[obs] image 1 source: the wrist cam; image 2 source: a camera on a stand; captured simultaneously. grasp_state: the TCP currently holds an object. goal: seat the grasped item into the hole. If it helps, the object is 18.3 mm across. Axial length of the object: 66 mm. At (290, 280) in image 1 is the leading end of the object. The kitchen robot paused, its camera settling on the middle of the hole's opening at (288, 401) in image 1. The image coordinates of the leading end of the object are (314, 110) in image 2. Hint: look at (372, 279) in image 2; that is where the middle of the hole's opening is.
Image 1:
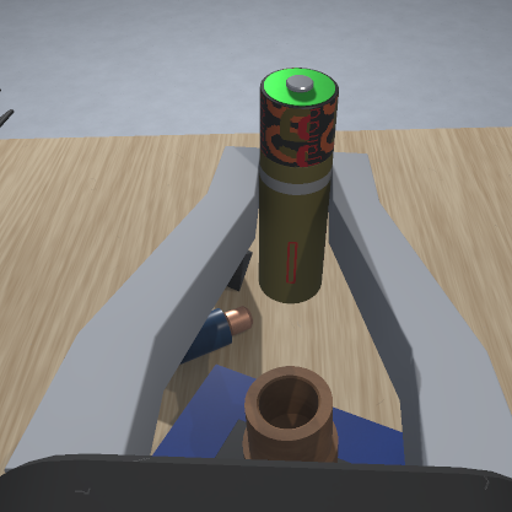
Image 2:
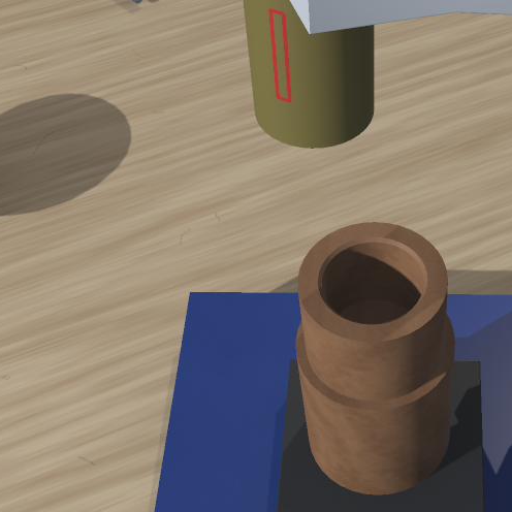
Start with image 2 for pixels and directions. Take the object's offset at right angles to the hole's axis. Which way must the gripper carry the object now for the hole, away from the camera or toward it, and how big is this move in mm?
Away from the camera, 1.0 mm.
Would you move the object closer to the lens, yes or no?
No
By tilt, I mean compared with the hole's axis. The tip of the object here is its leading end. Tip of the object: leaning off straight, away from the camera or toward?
Toward
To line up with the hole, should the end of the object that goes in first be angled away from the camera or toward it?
away
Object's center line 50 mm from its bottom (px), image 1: (297, 139)
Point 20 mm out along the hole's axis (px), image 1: (286, 360)
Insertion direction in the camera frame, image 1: [0.00, 0.81, 0.58]
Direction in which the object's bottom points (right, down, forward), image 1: [-0.07, 0.78, 0.62]
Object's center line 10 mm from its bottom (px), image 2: (312, 58)
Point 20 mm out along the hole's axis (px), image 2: (369, 210)
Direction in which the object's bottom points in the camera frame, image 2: [-0.05, 0.66, 0.75]
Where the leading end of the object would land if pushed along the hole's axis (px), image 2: (331, 286)
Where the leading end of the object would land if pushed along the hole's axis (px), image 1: (294, 381)
